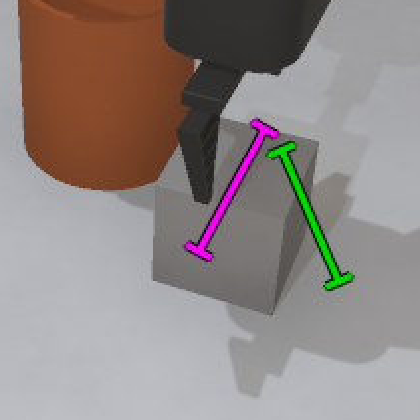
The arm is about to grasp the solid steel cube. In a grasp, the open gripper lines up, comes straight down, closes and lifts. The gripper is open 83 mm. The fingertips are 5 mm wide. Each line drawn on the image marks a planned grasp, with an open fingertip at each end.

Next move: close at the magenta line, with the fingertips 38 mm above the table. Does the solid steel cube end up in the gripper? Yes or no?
Yes
